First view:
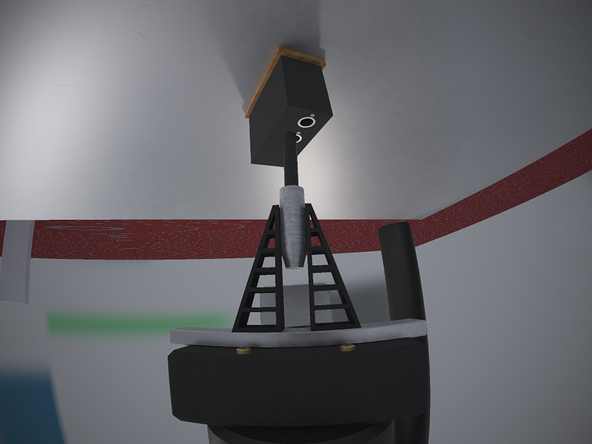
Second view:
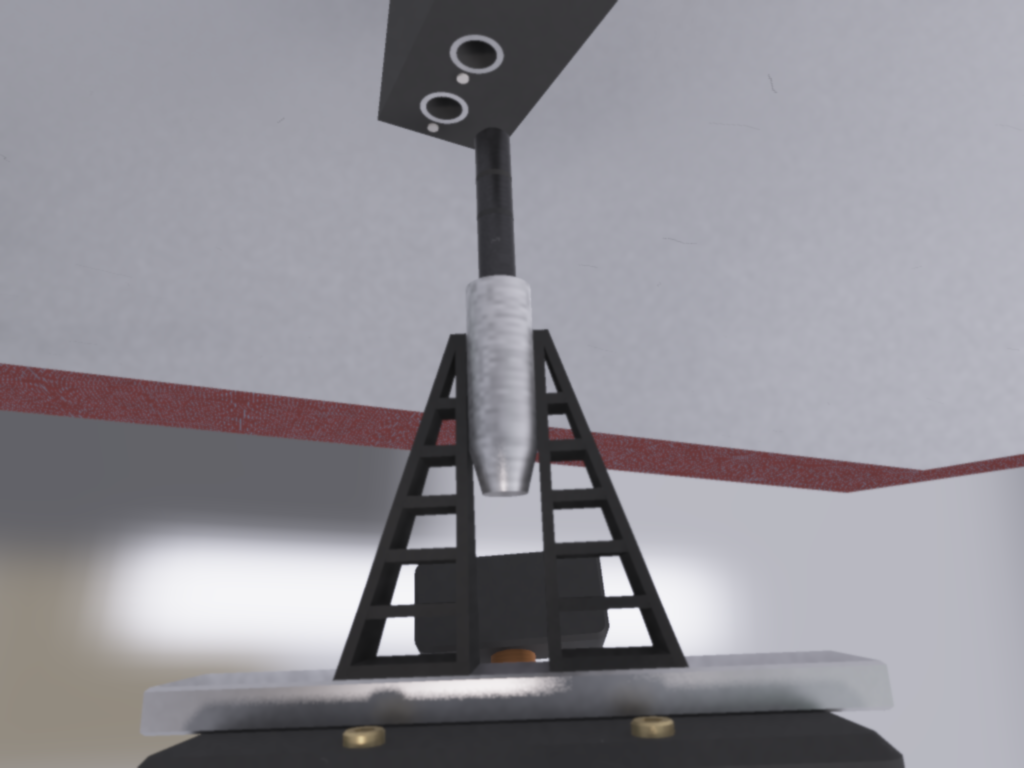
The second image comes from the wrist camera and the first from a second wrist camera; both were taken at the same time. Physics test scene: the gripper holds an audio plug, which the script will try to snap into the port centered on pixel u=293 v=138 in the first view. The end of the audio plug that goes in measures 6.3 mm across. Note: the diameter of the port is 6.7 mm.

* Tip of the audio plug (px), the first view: (289, 133)
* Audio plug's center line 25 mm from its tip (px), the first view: (291, 180)
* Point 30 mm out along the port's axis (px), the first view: (300, 189)
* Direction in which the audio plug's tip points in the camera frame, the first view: [-0.04, -0.96, 0.29]
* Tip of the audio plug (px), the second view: (492, 134)
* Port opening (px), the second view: (476, 54)
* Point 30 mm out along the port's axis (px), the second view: (467, 218)
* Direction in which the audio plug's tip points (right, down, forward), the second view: [-0.04, -0.96, 0.29]
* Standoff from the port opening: 5.7 mm
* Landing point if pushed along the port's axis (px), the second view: (493, 107)
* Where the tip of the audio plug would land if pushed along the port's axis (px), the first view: (288, 124)
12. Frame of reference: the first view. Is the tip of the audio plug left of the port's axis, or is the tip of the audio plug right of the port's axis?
Left
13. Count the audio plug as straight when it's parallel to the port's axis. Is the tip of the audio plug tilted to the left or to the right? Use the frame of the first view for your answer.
The tip is tilted to the right.
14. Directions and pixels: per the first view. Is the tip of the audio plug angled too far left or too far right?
Too far right
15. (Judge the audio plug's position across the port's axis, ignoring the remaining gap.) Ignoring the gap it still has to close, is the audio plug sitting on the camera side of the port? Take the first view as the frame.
Yes
